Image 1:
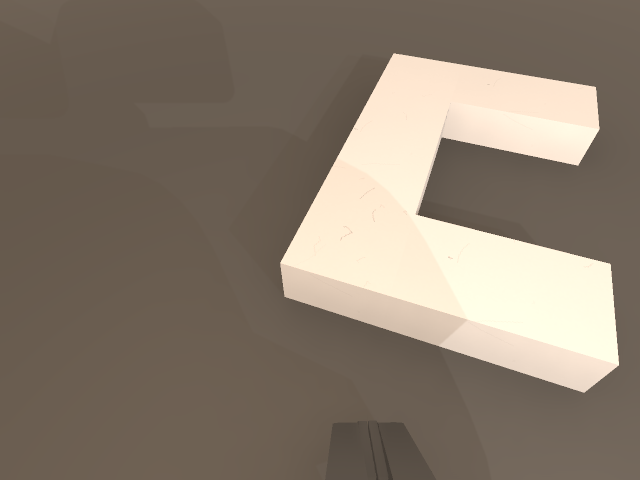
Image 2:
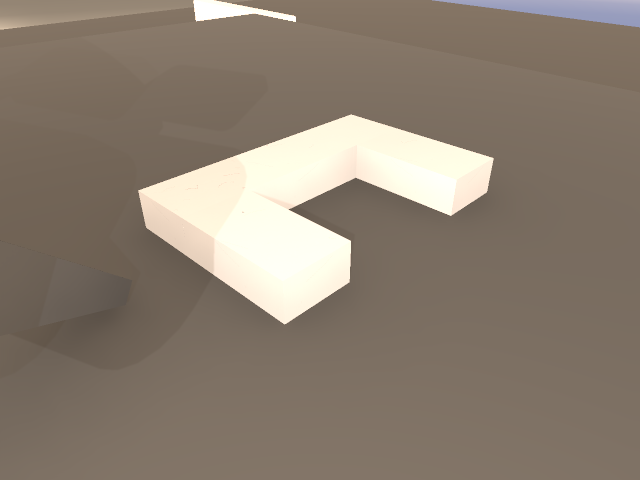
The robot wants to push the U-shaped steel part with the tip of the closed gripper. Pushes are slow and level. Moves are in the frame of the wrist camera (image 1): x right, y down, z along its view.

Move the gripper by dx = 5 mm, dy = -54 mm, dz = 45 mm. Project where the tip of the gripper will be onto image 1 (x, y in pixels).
[366, 208]

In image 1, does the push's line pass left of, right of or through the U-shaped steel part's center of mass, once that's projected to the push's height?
Left of it

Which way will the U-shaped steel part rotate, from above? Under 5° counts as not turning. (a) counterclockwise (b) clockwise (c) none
b

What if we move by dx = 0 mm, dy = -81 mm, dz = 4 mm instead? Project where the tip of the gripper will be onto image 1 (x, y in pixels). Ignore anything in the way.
[365, 77]
